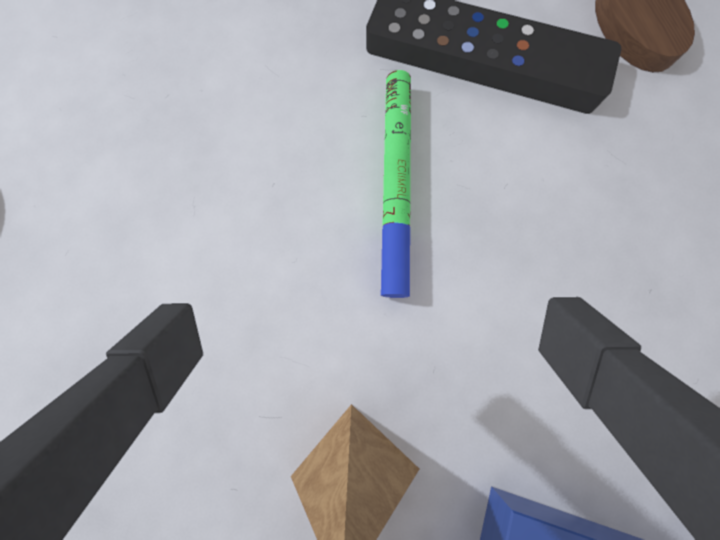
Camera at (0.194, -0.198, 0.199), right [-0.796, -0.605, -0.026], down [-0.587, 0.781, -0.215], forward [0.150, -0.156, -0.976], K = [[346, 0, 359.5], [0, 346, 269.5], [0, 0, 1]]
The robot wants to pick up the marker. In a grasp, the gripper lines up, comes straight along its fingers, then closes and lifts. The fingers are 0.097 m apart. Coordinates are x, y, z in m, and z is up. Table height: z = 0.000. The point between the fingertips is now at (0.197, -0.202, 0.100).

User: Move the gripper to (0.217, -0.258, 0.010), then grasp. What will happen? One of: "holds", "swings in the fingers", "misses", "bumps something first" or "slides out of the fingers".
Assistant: holds
